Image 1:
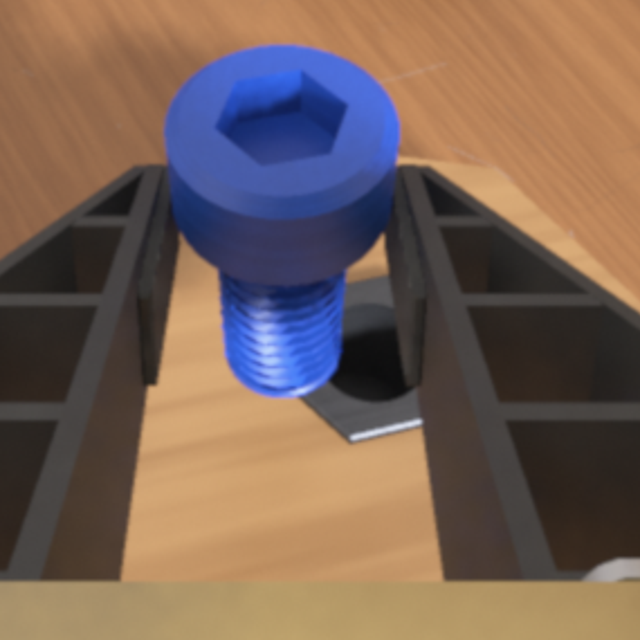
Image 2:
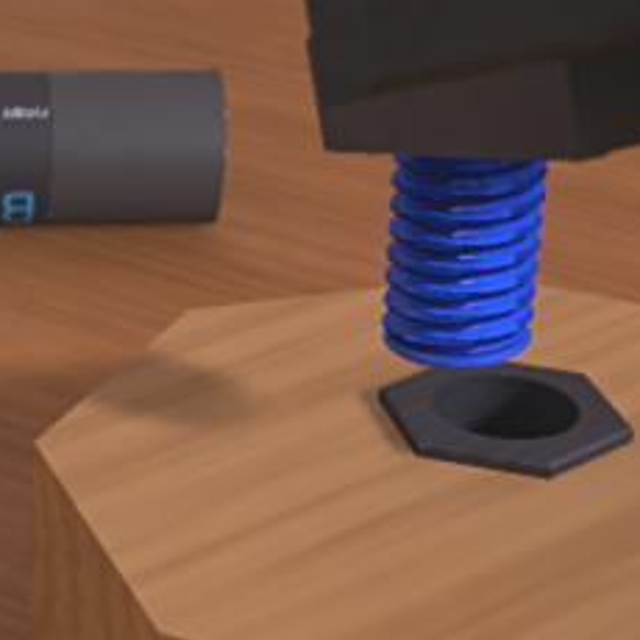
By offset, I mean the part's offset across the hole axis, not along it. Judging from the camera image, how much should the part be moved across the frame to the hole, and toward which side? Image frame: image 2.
6 mm toward the right
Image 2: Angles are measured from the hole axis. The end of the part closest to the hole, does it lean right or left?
It leans right.
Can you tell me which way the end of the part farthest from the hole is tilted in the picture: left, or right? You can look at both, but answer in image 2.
Left
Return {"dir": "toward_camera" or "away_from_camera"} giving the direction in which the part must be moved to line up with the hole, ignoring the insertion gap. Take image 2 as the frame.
{"dir": "away_from_camera"}
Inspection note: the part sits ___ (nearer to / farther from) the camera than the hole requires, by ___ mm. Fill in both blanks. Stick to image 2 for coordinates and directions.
Nearer to, 15 mm
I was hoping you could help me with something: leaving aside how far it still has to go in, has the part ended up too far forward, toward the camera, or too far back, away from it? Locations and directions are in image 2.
forward
